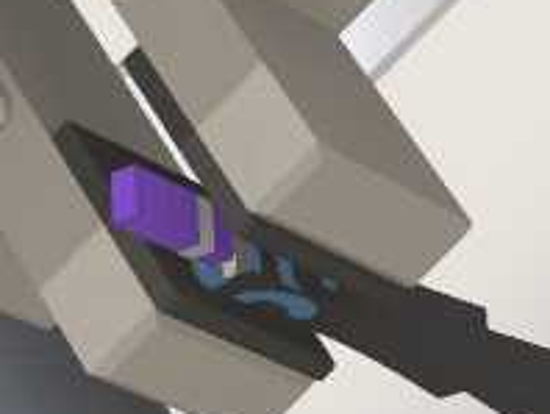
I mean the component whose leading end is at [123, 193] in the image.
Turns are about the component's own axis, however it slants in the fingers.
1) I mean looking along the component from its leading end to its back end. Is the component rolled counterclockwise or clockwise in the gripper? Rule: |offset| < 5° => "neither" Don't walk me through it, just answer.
clockwise
